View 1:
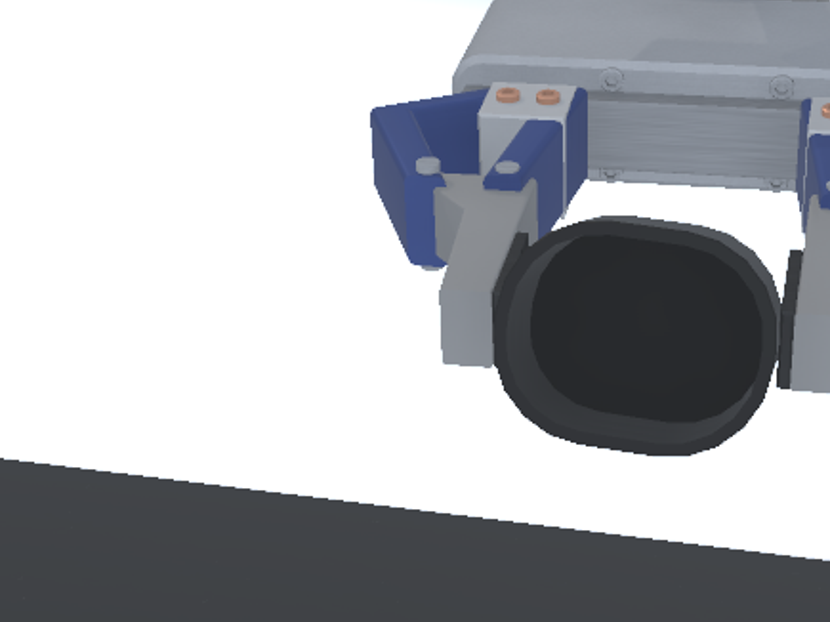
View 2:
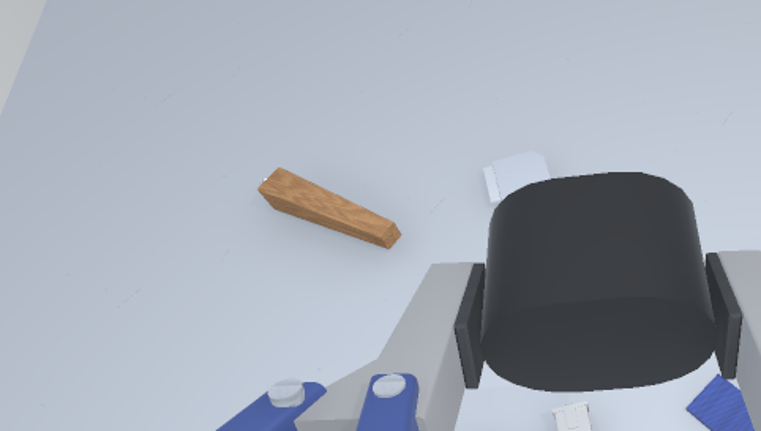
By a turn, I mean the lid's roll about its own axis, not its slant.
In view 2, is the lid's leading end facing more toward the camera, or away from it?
Away

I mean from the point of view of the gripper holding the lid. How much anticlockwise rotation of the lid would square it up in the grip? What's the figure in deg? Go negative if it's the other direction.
-4
